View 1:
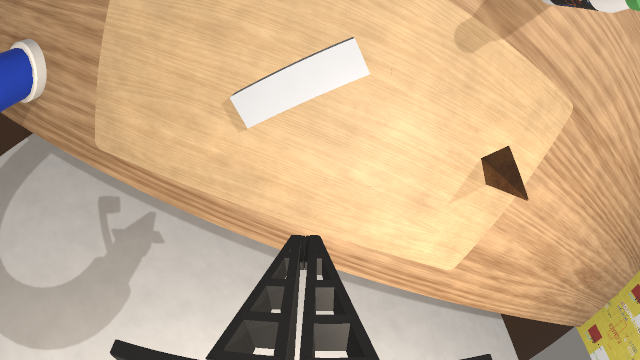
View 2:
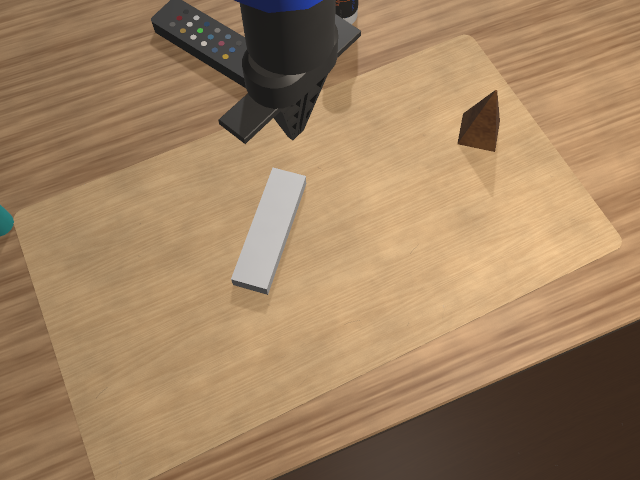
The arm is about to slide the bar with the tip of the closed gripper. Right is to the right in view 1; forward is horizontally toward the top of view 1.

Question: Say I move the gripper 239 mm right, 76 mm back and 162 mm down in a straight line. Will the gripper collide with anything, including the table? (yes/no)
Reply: yes
